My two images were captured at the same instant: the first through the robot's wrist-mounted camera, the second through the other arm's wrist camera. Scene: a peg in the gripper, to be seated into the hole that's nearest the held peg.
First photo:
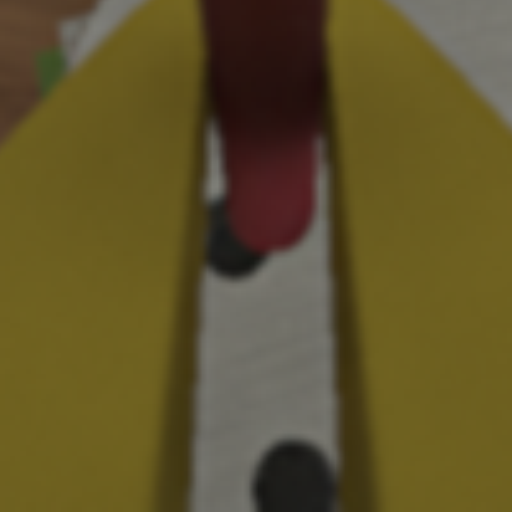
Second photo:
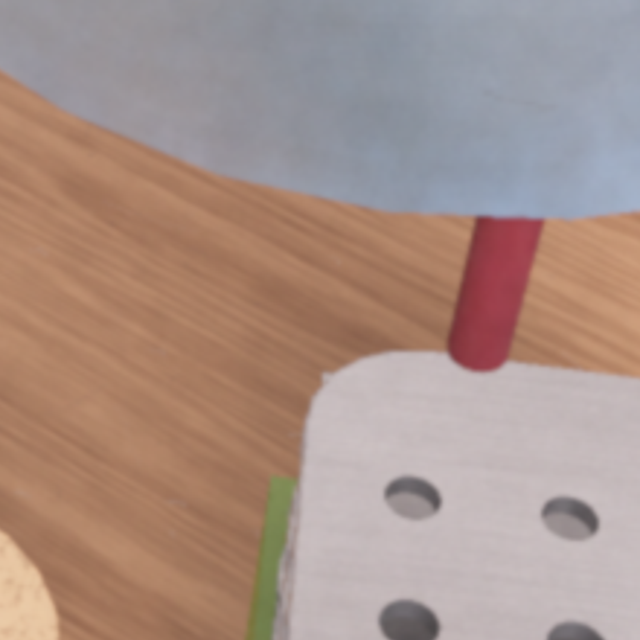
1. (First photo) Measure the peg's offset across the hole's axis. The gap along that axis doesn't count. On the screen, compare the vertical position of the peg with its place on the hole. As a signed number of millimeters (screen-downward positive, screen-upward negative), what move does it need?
-2.8 mm
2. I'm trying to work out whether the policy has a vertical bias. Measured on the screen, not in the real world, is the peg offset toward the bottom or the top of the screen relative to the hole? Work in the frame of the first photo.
Bottom
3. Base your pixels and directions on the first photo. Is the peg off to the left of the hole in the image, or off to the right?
It's off to the right.
